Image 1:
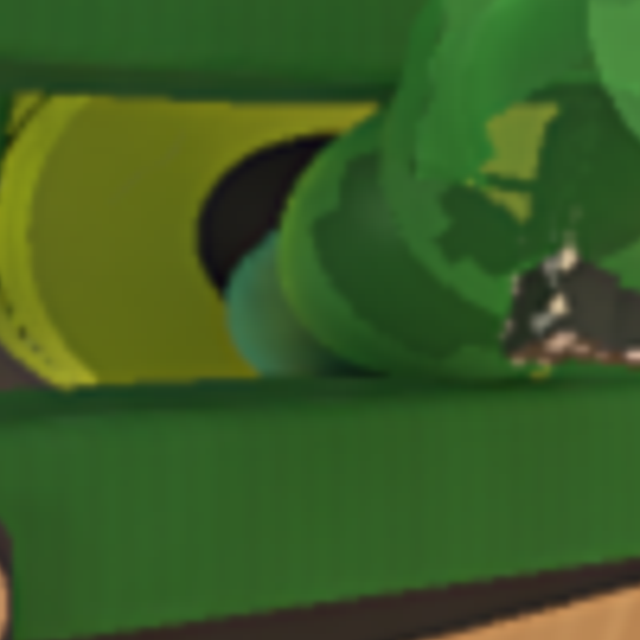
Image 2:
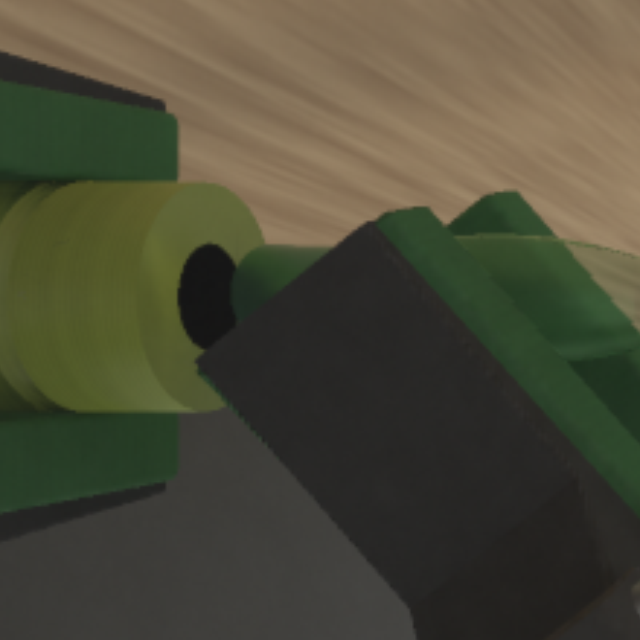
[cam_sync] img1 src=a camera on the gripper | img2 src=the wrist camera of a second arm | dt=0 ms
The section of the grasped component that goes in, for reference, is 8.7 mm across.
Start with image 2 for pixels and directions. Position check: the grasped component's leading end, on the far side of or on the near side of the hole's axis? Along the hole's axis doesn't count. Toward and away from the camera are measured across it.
Far side
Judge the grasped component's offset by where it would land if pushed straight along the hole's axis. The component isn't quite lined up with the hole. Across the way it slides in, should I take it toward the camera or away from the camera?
toward
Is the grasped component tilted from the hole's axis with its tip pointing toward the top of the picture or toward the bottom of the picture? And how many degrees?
Up, 2°
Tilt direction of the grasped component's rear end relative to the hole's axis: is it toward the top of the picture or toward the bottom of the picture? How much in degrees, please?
Down, 2°
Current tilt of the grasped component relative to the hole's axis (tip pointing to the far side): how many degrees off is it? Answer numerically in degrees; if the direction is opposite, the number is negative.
+11
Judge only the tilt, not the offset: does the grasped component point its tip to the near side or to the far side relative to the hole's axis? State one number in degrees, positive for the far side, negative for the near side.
+11
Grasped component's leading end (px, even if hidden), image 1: (350, 311)
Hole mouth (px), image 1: (333, 236)
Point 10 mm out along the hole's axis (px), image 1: (387, 243)
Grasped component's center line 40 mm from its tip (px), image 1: (608, 161)
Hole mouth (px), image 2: (210, 296)
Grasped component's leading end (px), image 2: (264, 291)
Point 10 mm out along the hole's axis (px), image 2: (328, 297)
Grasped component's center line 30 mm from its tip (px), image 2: (575, 301)
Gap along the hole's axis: 2.9 mm
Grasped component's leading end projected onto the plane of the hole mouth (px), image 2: (231, 291)
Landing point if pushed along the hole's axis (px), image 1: (335, 308)
